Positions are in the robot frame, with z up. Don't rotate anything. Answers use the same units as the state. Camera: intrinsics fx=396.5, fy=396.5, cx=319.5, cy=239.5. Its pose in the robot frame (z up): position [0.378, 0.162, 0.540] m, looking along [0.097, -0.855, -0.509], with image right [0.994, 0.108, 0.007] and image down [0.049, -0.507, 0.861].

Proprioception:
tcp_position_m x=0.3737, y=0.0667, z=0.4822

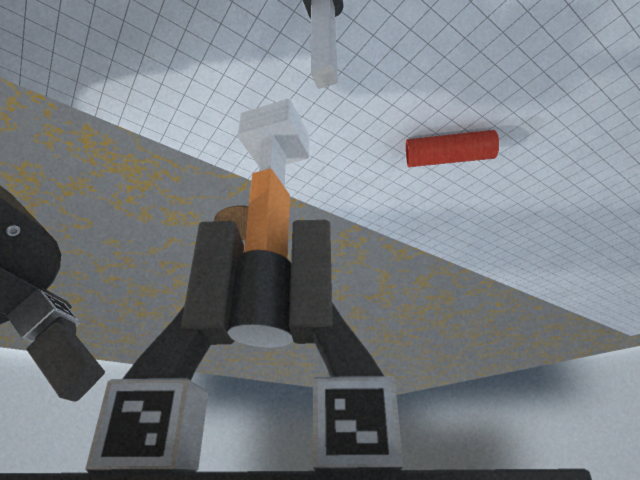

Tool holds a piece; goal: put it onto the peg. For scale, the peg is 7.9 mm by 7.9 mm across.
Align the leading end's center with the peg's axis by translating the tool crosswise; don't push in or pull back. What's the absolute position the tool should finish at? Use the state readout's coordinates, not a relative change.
x=0.3897, y=0.0732, z=0.4822

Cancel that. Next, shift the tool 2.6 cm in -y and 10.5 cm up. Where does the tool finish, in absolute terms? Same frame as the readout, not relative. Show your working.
Now at x=0.3737, y=0.0667, z=0.4822
Move by x=0.0000, y=-0.0260, z=0.1050
x: 0.3737 + 0.0000 = 0.3737
y: 0.0667 - 0.0260 = 0.0407
z: 0.4822 + 0.1050 = 0.5872
=> x=0.3737, y=0.0407, z=0.5872
